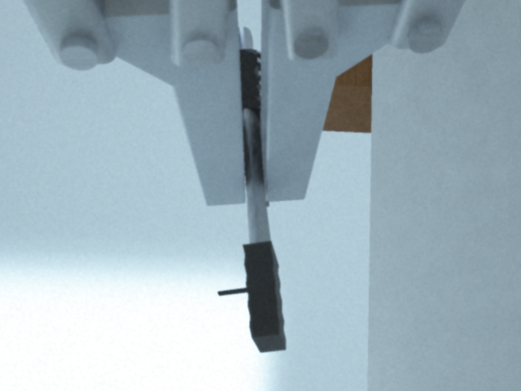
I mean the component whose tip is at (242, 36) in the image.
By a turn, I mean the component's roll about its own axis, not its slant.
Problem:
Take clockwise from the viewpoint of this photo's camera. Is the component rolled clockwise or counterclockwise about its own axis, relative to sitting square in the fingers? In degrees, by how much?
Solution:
8° counterclockwise
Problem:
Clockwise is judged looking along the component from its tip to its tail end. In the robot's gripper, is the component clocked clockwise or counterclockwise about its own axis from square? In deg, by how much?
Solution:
8° clockwise
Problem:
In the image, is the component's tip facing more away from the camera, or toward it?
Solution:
Away
